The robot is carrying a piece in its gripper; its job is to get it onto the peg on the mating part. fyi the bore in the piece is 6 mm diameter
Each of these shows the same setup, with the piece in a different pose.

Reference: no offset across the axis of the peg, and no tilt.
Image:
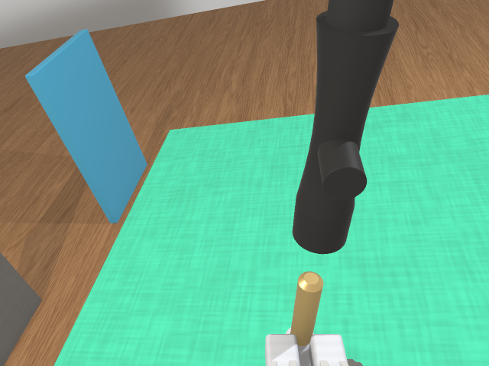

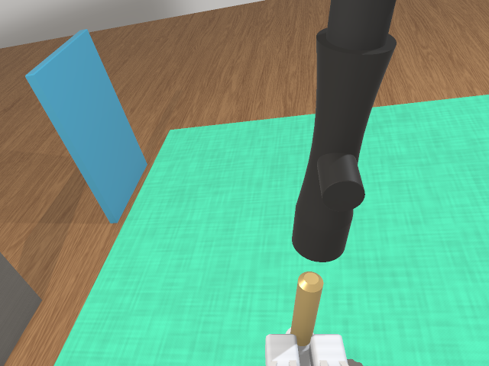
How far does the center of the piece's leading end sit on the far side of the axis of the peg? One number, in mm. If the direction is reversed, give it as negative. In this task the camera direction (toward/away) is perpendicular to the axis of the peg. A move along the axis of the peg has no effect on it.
0.0
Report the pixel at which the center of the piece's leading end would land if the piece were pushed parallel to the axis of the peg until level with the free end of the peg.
(311, 278)

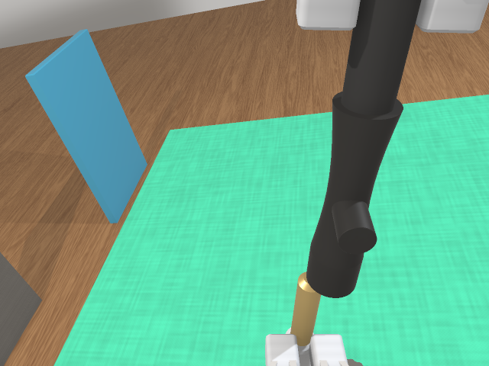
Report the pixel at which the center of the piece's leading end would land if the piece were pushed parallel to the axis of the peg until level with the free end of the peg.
(329, 282)

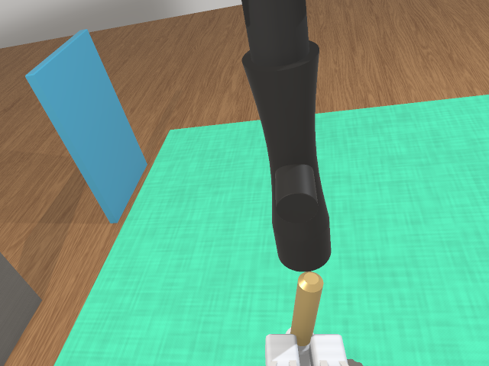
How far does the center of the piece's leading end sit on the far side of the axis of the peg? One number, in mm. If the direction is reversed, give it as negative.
-2.1
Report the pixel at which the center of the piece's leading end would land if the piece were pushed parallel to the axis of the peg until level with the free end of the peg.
(299, 284)

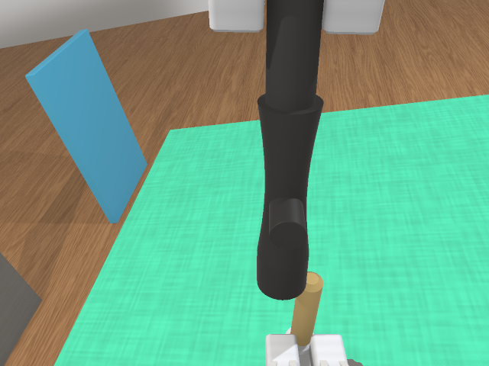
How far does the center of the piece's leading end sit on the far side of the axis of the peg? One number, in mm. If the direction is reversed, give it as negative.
-2.8
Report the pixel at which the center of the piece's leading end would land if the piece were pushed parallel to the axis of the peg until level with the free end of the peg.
(281, 284)

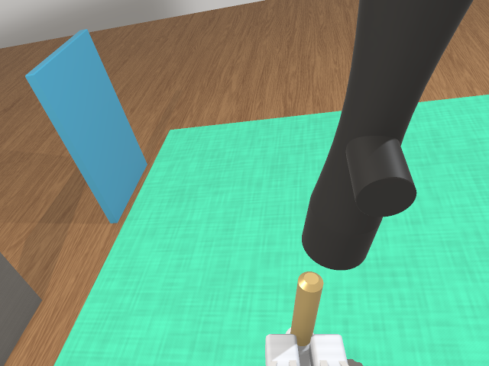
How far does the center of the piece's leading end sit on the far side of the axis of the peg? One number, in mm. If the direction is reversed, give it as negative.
-10.2
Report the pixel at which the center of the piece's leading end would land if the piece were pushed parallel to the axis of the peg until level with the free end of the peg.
(316, 322)

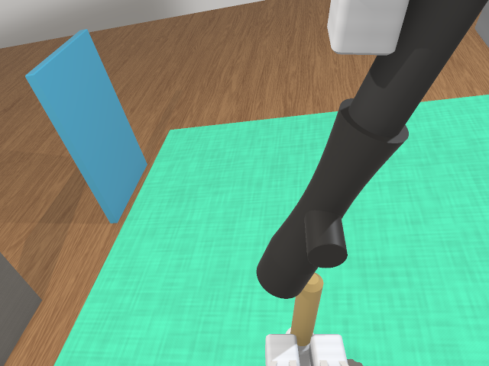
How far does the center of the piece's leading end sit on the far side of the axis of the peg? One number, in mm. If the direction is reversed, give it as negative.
-3.5
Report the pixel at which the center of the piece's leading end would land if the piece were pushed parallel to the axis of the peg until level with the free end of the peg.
(279, 286)

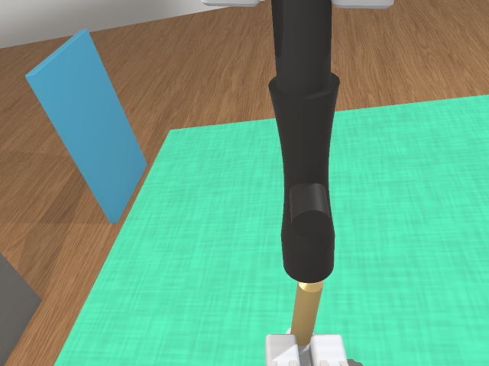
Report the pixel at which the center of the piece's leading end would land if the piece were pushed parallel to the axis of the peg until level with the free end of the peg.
(306, 278)
